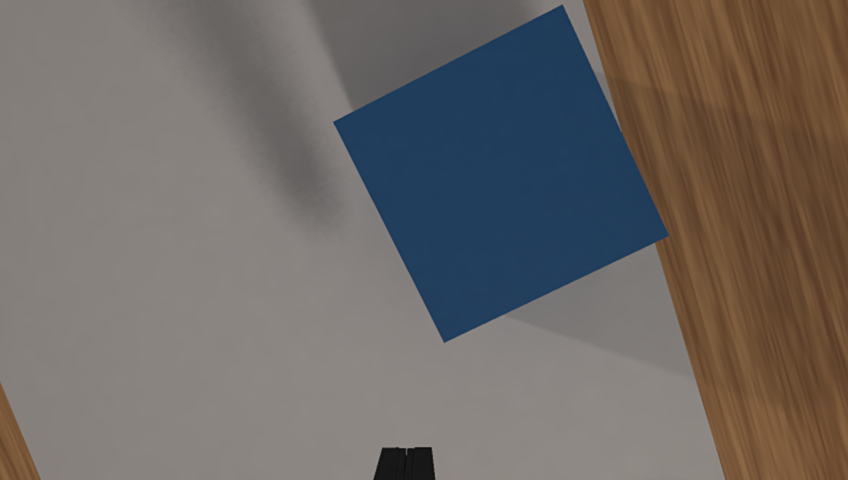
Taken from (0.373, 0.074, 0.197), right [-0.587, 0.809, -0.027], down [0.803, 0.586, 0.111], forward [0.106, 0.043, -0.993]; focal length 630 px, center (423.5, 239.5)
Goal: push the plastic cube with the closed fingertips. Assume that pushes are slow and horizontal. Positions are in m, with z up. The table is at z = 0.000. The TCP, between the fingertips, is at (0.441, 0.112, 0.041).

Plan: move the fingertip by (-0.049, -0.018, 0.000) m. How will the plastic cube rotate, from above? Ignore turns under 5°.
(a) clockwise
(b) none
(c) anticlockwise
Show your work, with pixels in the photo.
The push goes from (407, 467) to (464, 278).
In the photo, it goes mostly up.
The center of mass is at (491, 177). Projected to the push's height, it's at (495, 178).
The push's line passes through the center of mass.
Pushing up, through the center of mass, slides it with almost no turn.
Answer: b

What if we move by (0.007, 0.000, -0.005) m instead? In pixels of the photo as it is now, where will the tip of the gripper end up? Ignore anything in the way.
(394, 477)
